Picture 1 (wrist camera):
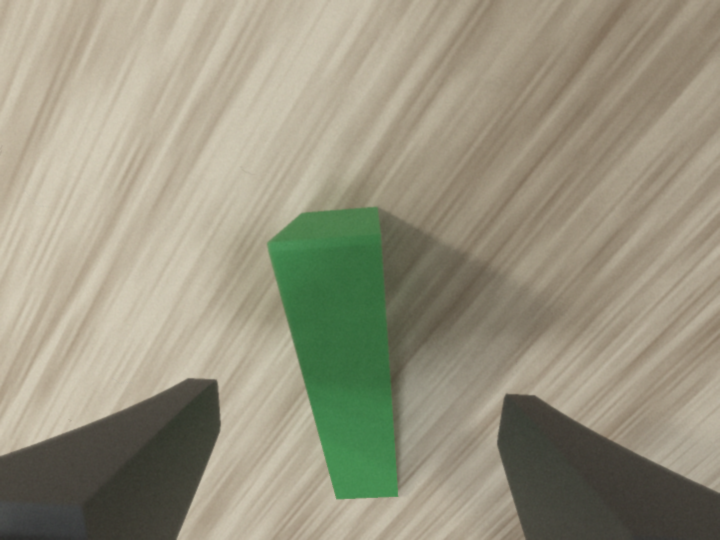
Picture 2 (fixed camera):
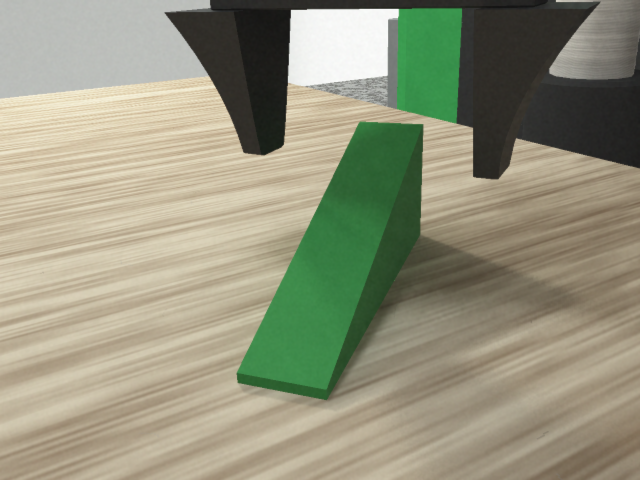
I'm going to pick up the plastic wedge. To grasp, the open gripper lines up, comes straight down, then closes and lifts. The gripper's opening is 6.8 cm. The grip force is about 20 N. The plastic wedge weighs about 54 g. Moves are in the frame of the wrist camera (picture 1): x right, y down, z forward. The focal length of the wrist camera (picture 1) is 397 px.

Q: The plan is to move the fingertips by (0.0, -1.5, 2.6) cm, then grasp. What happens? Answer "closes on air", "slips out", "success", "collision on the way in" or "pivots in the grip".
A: success

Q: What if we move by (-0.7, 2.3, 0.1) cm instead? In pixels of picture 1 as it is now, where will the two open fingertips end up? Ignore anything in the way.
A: (190, 497) and (468, 512)

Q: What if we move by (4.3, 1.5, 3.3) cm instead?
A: (387, 416) and (596, 427)

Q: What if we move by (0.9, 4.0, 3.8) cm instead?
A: (285, 485) and (487, 496)

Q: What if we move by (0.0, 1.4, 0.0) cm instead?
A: (219, 462) and (500, 477)

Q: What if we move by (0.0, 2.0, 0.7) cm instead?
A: (229, 470) and (490, 484)

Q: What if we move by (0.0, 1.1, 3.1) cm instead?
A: (253, 405) and (466, 416)
